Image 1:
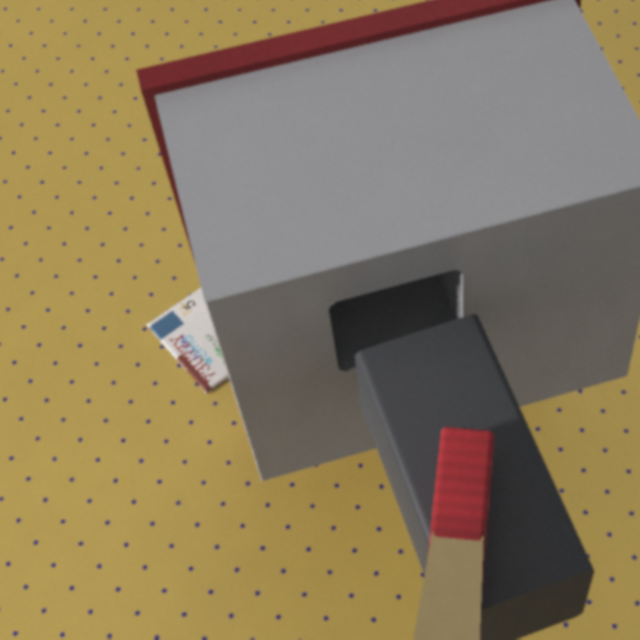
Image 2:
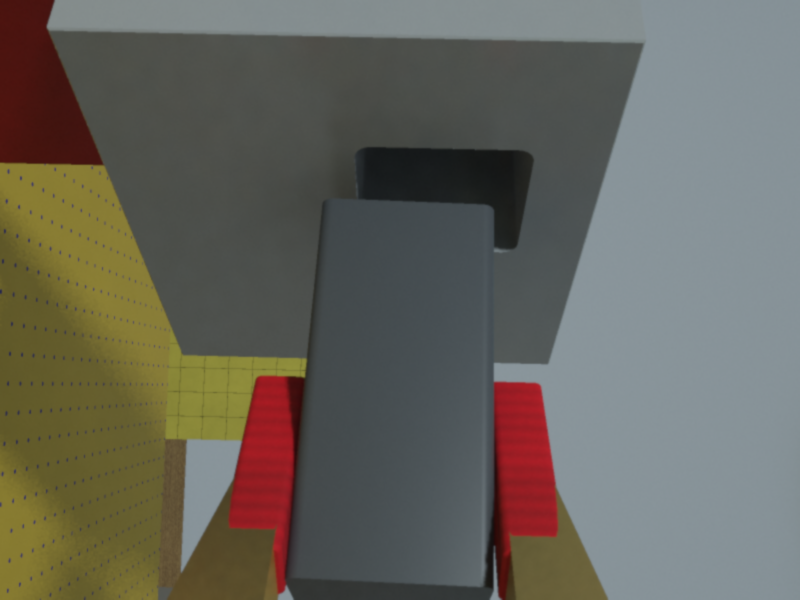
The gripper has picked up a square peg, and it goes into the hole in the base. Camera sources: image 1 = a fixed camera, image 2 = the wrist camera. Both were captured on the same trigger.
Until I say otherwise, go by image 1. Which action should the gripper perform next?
Tilt the square peg's tail end 2.8° to the left, pivoting on its leading end. Shift the square peg 1.0 mm to the left and 5.8 mm nearer to the camera. Then push it straight in.
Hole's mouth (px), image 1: [398, 322]
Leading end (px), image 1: [418, 363]
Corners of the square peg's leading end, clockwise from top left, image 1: [354, 352], [478, 312], [476, 374], [362, 412]
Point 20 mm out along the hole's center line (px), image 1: [426, 401]
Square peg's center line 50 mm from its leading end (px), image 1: [506, 577]
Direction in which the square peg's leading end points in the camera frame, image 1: [-0.34, -0.77, 0.54]
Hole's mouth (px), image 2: [441, 203]
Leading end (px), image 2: [407, 246]
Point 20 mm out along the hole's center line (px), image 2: [440, 303]
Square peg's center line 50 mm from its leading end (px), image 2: [392, 543]
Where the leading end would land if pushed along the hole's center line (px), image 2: [408, 209]
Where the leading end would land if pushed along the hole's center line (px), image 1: [407, 333]
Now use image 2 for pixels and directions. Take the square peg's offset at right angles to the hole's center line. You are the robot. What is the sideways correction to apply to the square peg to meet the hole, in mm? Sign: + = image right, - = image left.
+5.6 mm
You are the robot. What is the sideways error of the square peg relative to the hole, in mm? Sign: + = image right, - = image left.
-5.6 mm
